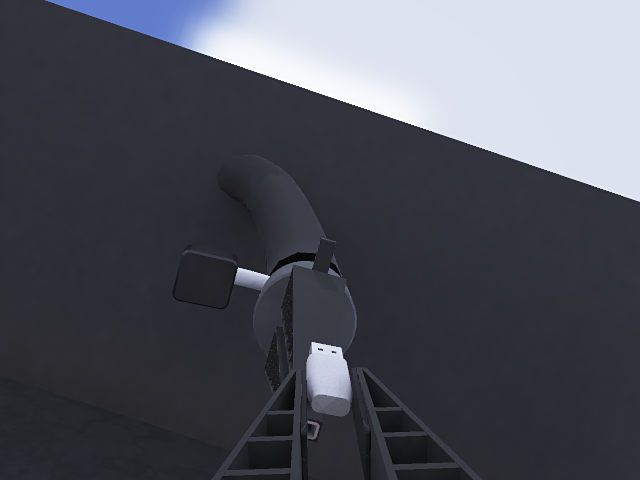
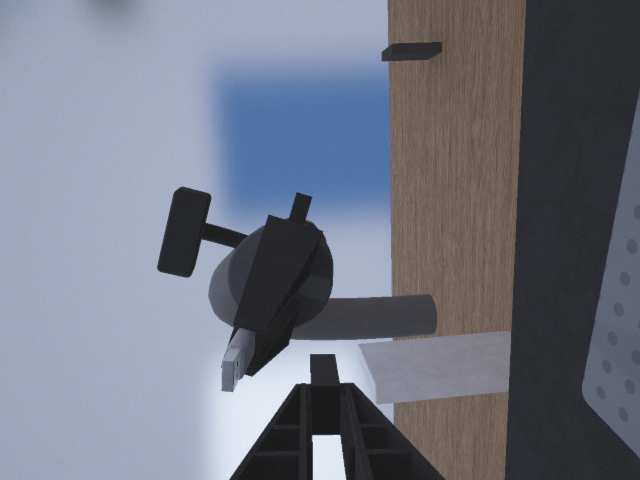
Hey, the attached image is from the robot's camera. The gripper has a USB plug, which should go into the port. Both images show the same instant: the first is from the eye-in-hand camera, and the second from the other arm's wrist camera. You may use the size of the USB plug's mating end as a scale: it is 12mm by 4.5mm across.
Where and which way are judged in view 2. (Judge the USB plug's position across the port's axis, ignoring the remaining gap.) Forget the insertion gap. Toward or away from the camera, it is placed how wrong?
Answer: Too far away from the camera

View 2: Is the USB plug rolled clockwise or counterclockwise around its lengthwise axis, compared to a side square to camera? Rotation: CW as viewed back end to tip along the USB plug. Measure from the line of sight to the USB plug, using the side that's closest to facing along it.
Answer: clockwise

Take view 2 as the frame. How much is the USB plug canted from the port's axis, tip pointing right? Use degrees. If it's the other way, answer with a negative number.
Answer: -4

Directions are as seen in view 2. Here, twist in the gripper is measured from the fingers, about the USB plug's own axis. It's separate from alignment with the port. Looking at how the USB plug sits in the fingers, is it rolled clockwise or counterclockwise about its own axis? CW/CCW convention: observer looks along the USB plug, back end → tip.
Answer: clockwise

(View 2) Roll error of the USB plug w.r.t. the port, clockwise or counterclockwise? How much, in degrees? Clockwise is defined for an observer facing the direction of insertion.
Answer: counterclockwise, 3 degrees
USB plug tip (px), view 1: (325, 349)
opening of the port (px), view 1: (300, 427)
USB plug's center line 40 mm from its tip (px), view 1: (330, 405)
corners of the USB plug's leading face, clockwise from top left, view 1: (311, 341), (341, 347), (339, 358), (308, 352)
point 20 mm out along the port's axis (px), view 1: (299, 456)
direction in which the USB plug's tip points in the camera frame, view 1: [-0.03, -0.19, 0.98]
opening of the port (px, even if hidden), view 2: (322, 375)
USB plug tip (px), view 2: (227, 376)
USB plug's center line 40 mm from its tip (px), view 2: (248, 337)
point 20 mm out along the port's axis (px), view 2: (320, 353)
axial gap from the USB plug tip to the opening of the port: 1.9 mm
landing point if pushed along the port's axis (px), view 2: (226, 378)
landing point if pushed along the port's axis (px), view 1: (325, 348)
